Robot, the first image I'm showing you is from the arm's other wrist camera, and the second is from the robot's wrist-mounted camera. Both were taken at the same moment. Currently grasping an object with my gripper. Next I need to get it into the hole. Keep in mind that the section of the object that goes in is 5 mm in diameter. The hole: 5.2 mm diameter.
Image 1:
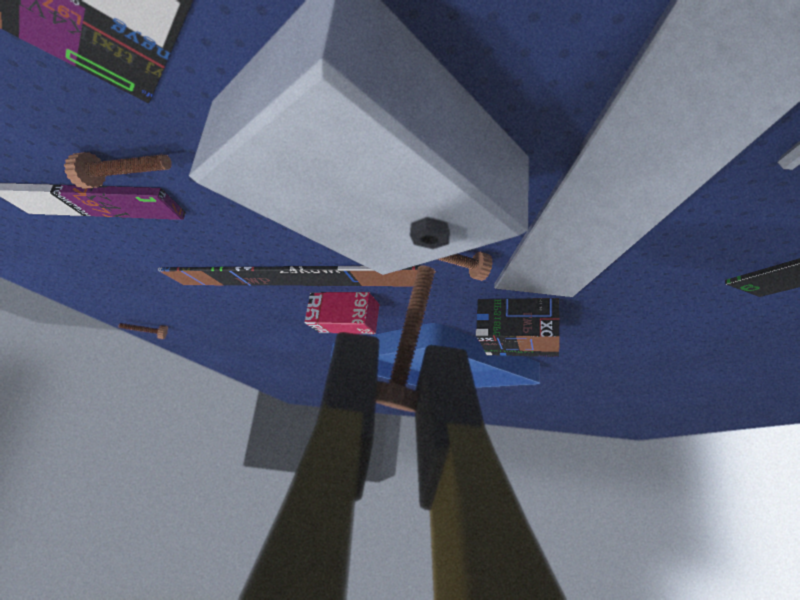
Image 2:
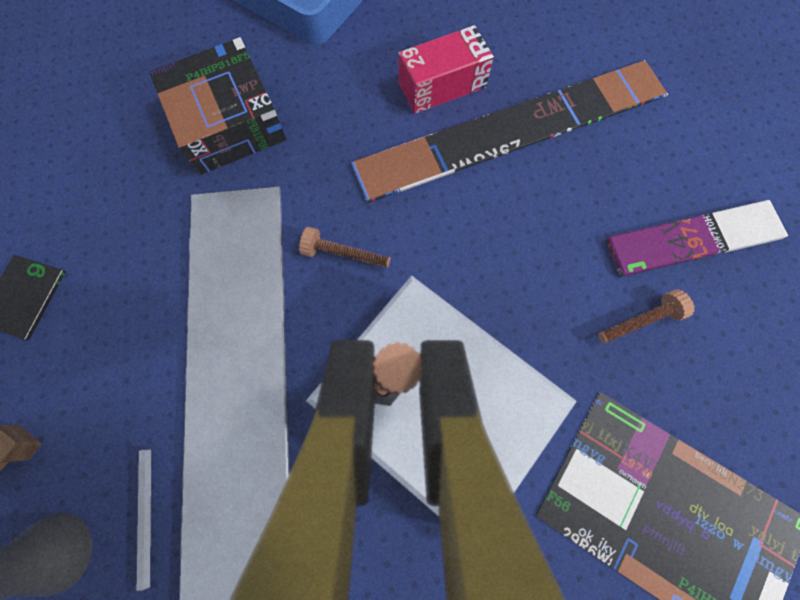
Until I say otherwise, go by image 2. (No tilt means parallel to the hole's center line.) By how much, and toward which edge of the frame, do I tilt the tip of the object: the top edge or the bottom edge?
2.6° toward the top edge

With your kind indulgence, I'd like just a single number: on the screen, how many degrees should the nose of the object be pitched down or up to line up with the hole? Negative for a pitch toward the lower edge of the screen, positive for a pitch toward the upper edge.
+2.6°

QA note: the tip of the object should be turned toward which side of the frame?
Right
